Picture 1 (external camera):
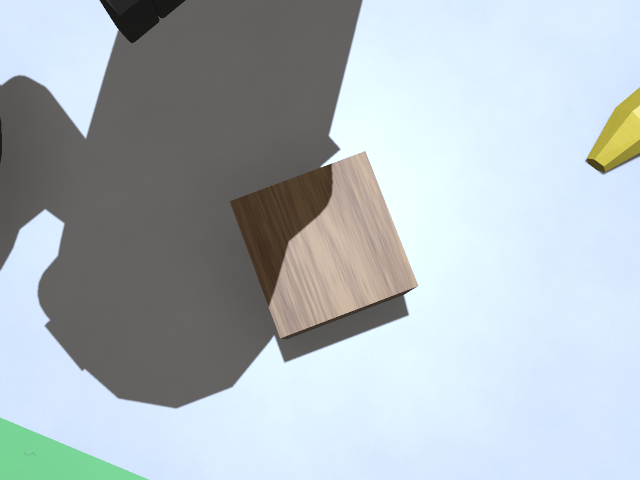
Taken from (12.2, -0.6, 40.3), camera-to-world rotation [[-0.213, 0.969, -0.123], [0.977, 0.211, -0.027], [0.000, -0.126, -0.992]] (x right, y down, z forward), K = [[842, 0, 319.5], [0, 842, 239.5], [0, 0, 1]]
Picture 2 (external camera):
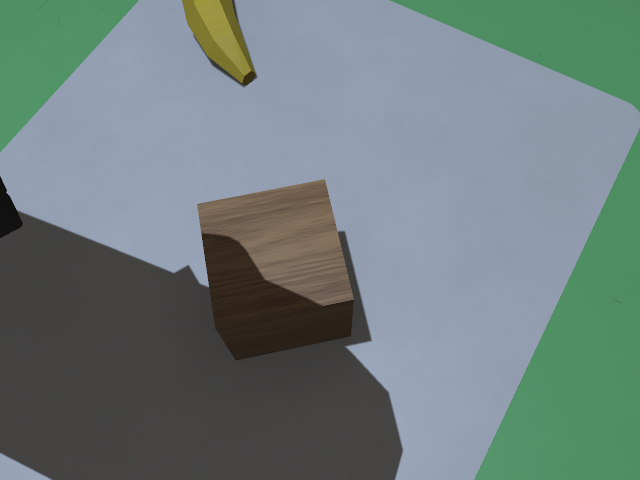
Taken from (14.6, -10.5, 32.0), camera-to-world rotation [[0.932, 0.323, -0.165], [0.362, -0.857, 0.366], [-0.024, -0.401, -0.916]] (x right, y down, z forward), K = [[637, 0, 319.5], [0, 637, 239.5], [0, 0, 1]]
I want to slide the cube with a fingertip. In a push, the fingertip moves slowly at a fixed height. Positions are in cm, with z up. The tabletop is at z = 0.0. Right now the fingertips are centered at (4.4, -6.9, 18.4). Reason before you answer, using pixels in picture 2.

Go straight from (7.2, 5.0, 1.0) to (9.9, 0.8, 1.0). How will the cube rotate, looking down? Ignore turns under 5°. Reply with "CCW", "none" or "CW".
Center of mass: (278, 273)
Path: (309, 180) to (328, 263)
Looking along the push, its line passes 2.6 cm left of the center of mass.
Pushing on the left turns it clockwise.
Answer: CW
